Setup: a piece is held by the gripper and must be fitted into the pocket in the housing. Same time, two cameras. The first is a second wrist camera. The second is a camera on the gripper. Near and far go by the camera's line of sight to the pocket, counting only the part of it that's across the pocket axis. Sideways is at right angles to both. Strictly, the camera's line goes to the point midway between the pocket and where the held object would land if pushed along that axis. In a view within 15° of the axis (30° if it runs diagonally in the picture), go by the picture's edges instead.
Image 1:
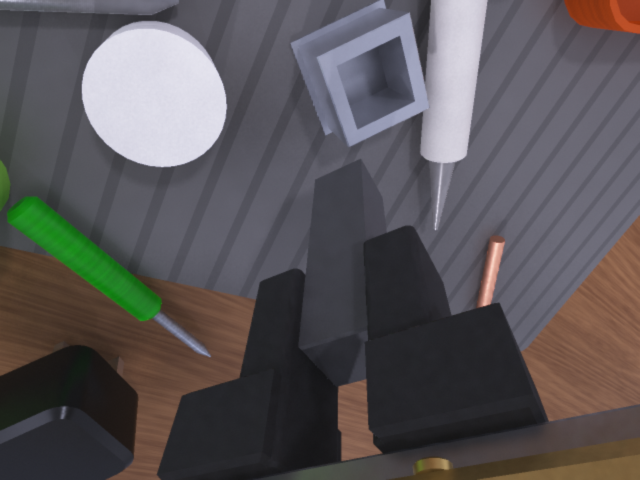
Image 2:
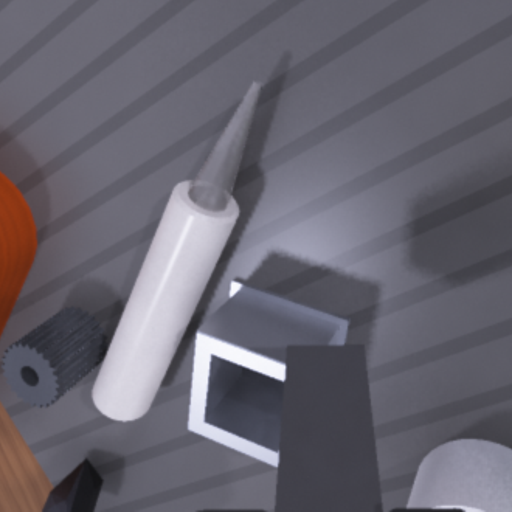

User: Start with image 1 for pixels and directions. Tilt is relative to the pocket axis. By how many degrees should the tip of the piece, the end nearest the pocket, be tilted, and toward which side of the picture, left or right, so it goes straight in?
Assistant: 19° to the left
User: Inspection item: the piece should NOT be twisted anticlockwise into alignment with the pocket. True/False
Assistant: True
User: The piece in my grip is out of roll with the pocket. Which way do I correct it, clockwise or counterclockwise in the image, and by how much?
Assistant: Clockwise, by 9°.
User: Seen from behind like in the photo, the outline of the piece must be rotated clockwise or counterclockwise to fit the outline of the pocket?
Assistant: clockwise
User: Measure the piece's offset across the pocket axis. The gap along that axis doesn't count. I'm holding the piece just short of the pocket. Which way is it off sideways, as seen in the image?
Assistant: Left.
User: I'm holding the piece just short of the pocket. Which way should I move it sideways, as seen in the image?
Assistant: Right.
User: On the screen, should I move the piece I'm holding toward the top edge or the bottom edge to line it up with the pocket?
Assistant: top
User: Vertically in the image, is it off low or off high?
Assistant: Low
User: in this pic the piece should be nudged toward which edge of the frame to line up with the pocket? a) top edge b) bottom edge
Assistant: a
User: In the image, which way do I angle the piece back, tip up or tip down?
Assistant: Tip down
